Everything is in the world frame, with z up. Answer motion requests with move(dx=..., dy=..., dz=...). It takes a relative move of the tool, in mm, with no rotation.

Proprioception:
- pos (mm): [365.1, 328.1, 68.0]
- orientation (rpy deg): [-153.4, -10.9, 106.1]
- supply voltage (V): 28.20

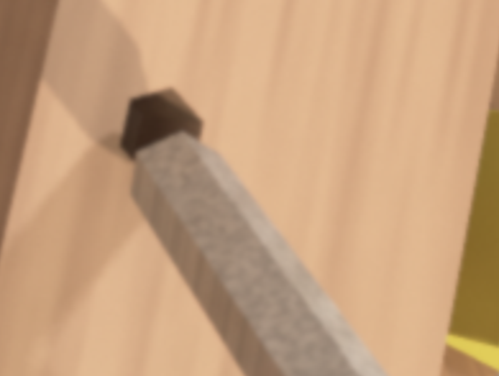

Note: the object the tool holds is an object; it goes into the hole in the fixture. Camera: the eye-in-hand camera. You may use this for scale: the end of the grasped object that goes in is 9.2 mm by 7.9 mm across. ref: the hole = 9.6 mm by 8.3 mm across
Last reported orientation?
[-153.4, -10.9, 106.1]
